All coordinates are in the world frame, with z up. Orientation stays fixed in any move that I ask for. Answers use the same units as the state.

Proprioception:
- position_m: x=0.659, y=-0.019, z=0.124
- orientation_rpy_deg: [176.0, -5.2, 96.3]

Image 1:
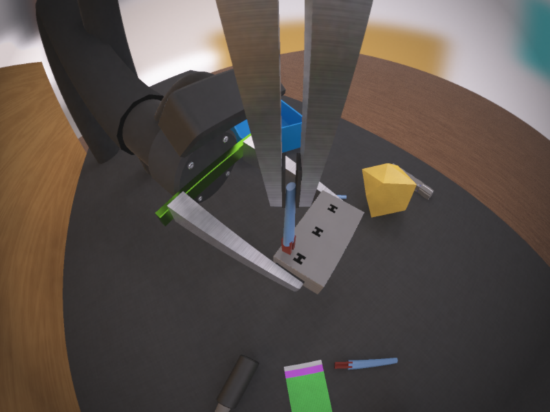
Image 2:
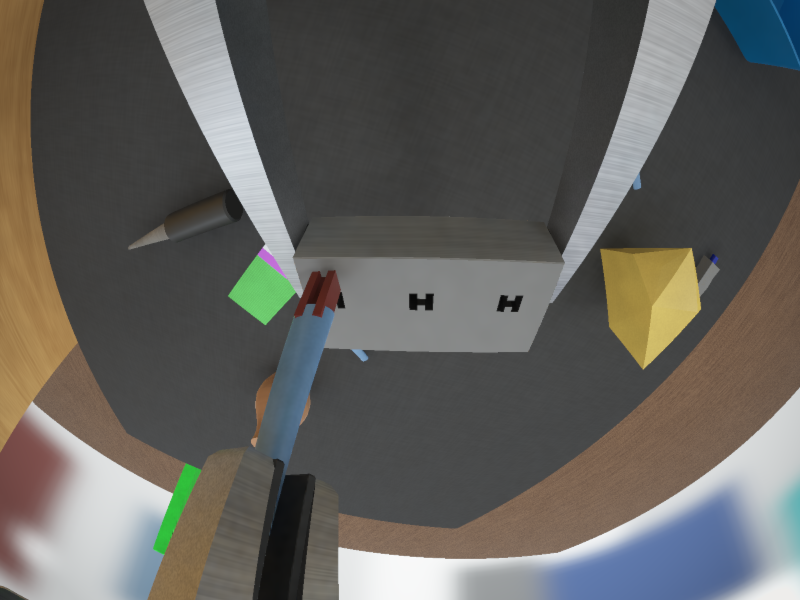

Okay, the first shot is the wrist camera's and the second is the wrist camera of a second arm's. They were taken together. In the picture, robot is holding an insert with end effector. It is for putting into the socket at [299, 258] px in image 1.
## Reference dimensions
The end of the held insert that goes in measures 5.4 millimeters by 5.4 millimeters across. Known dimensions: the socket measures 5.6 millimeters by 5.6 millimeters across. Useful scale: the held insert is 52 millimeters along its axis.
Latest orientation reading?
[176.0, -5.2, 96.3]
